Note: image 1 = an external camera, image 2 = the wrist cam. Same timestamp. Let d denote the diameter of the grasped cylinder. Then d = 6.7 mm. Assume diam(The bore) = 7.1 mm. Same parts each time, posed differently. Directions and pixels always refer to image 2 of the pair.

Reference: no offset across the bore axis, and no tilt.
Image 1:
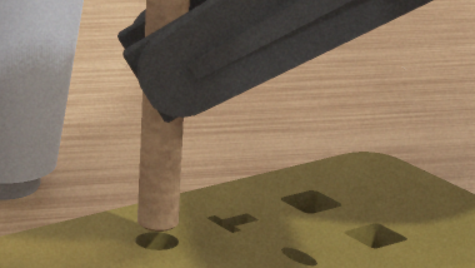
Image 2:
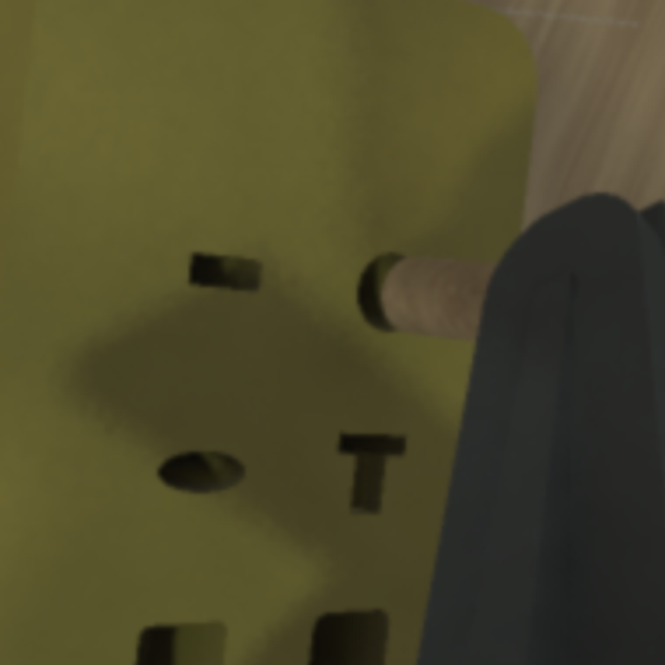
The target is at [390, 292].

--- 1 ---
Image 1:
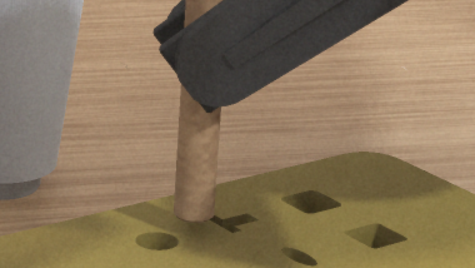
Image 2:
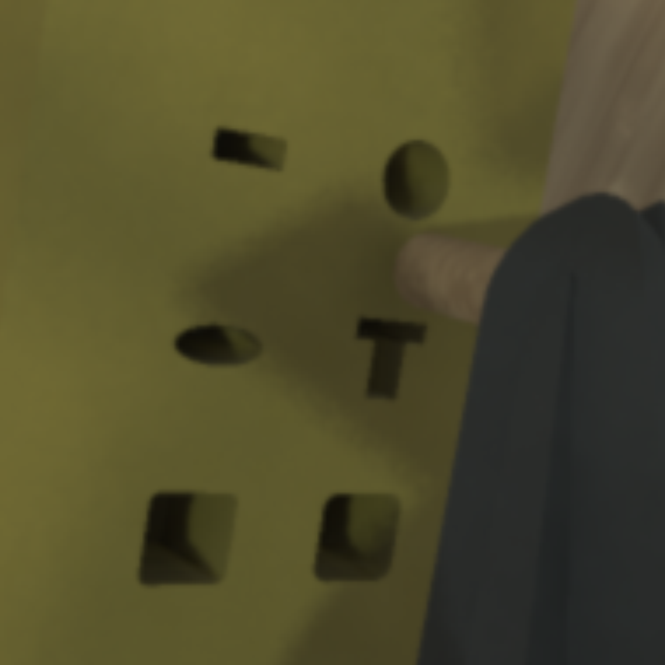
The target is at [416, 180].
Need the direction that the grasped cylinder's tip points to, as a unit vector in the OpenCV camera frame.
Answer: [-0.65, -0.17, 0.74]
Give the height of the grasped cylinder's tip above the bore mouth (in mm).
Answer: 2.5

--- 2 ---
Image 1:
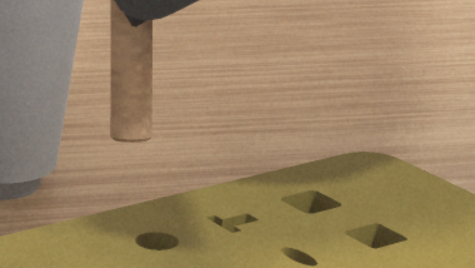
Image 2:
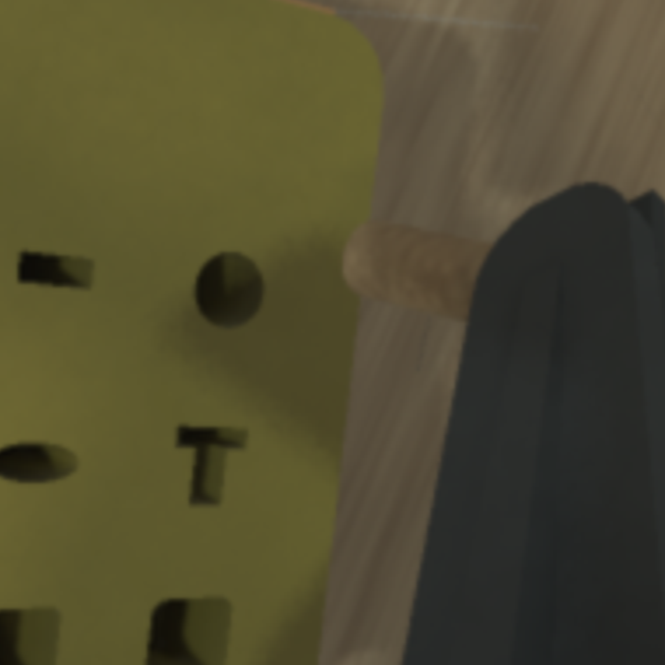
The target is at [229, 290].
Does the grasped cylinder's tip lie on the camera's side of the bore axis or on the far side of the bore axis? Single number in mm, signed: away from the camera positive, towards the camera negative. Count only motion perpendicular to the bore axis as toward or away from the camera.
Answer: 2.7
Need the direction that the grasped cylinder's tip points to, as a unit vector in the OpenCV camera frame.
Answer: [-0.81, -0.19, 0.56]
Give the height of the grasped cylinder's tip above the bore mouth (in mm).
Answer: 17.6

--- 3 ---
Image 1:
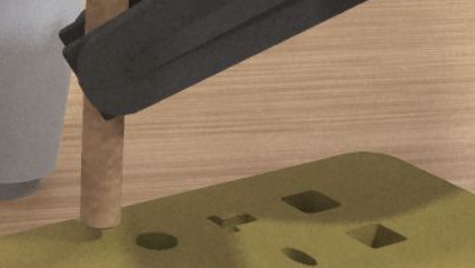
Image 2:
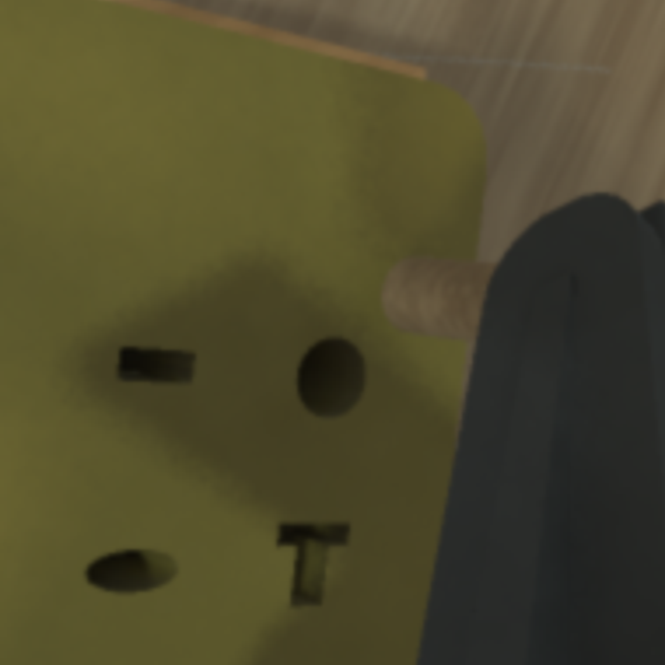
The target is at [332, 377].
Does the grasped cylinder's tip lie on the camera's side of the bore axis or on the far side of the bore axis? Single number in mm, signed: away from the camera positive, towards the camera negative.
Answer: 4.6
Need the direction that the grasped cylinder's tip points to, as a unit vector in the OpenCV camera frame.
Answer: [-0.70, -0.08, 0.71]
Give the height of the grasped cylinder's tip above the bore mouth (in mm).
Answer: 3.1
